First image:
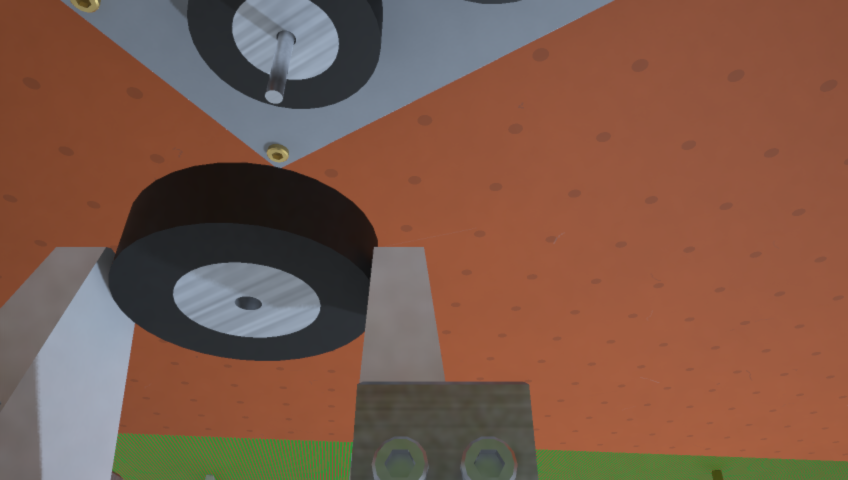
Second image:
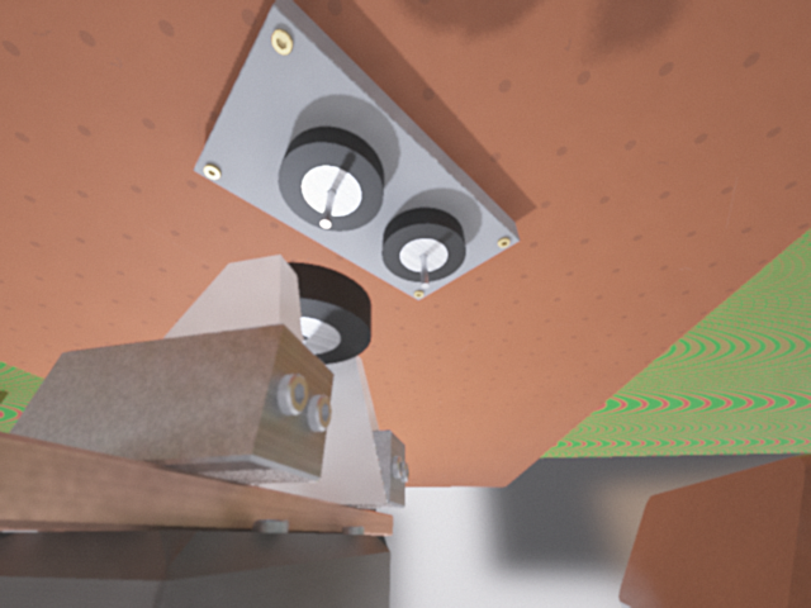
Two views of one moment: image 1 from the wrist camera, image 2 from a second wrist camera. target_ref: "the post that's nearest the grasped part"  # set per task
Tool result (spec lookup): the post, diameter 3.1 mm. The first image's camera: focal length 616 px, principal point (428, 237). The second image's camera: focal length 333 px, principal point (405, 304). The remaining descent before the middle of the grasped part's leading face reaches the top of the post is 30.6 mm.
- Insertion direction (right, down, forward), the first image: [0.00, -0.82, 0.57]
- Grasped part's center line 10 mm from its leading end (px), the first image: (249, 297)
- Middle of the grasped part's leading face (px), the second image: (305, 303)
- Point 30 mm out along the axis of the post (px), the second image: (310, 297)
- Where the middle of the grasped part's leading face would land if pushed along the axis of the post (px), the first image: (284, 105)
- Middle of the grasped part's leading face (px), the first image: (258, 242)
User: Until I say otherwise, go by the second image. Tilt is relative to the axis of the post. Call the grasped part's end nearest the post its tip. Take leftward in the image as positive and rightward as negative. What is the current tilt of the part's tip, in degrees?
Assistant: 3°
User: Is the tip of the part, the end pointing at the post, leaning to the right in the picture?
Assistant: No
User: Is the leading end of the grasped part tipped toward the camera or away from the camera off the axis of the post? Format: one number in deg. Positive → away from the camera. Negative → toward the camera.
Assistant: 0
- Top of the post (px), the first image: (273, 97)
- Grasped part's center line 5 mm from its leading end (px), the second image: (303, 318)
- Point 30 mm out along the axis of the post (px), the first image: (245, 231)
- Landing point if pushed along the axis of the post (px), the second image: (321, 228)
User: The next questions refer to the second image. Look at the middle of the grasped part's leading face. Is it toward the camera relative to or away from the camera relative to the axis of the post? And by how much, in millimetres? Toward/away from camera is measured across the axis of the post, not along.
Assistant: Away, 2.5 mm
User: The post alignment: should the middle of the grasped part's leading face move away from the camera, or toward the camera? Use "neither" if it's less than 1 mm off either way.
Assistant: Toward
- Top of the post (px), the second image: (325, 224)
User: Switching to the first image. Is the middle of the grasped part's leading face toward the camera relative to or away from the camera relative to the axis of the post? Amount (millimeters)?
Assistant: Away, 1.5 mm
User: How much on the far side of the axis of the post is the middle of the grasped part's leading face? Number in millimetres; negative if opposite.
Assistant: +1.5
